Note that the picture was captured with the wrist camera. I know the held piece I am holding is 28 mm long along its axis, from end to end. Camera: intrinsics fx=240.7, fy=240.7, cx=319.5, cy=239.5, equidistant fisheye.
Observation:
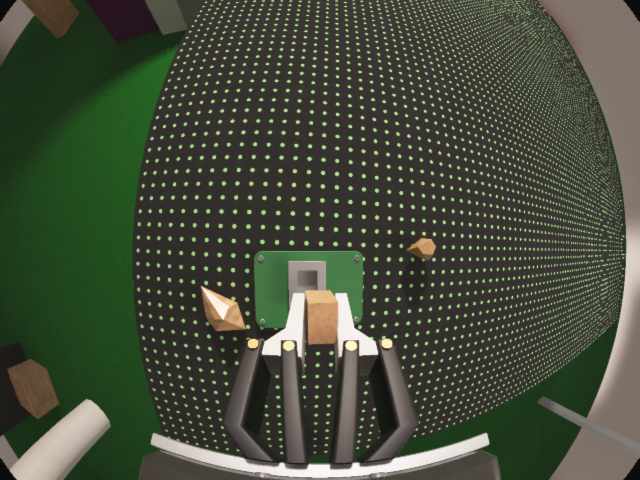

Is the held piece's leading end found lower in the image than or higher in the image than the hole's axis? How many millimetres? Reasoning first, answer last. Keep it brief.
Leading end at (317, 307), hole at (307, 284)
Gap along the axis ≈ 43.4 mm
Pushed straight in, it lands at (310, 293)
Its miss has a component of 8.4 px toward the bottom of the picture
Scale that way ≈ 1.35 px/mm
Offset = 8.4 / 1.35 = 6.2 mm
So: lower, 6.2 mm
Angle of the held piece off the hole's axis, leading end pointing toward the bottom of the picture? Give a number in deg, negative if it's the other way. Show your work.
Leading end at (317, 307)
20 mm back along its center line: (321, 318)
If it were straight, that would be at (322, 318)
The difference has a component of 0.2 px toward the bottom of the picture
At about 1.99 px/mm, that's 0.2 / 1.99 = 0.1 mm
Its back end leans asin(0.1 / 20) = 0° that way
So: 0
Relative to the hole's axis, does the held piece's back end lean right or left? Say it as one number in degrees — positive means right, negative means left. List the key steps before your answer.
Leading end at (317, 307)
20 mm back along its center line: (321, 318)
If it were straight, that would be at (322, 318)
The difference has a component of 1.2 px left
At about 2.1 px/mm, that's 1.2 / 2.1 = 0.6 mm
Its back end leans asin(0.6 / 20) = 2° that way, so its leading end points right
So: -2
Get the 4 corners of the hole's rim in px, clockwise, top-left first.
(297, 270), (317, 270), (317, 298), (297, 298)
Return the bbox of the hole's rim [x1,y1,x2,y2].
[297, 270, 317, 298]
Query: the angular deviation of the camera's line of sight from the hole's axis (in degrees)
10 deg
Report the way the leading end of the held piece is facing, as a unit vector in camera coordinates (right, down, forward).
[-0.10, 0.02, 1.00]
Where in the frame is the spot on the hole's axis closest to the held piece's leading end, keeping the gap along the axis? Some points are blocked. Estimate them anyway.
(313, 297)
